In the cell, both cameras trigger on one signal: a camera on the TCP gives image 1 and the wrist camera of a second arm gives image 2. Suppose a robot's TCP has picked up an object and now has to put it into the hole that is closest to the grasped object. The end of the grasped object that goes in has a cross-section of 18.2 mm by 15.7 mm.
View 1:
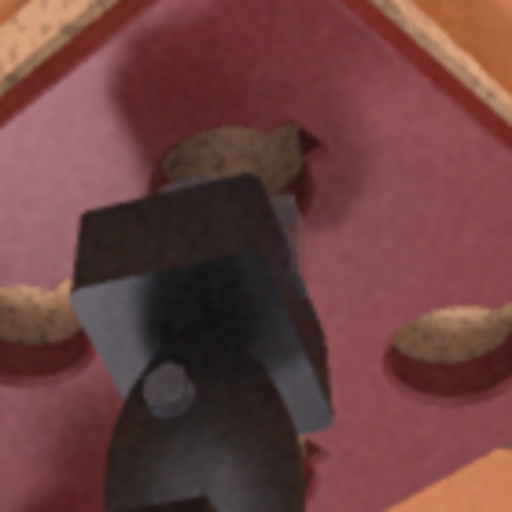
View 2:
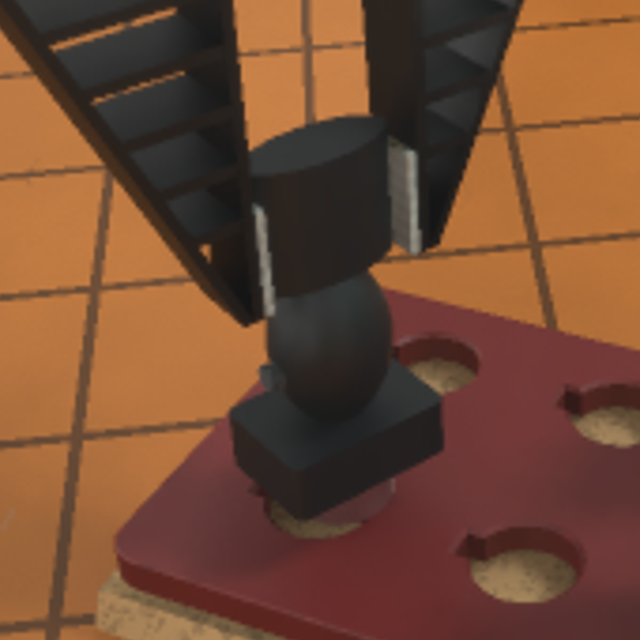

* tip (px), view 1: (207, 224)
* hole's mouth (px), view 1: (232, 189)
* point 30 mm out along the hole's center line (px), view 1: (235, 440)
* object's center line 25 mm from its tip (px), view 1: (205, 434)
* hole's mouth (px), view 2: (321, 498)
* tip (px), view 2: (343, 493)
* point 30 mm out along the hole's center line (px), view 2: (306, 343)
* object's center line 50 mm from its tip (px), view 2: (319, 219)
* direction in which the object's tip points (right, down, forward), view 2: [0.01, 0.82, 0.57]
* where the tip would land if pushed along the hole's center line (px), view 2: (344, 504)
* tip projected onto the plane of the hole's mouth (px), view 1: (207, 208)
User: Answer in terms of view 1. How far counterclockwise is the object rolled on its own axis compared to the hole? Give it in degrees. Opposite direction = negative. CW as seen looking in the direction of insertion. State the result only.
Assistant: -27
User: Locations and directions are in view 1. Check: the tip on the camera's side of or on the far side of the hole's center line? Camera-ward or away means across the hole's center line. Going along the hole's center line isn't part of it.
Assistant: far side
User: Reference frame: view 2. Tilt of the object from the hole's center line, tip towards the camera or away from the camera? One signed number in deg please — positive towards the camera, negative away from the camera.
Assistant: 0
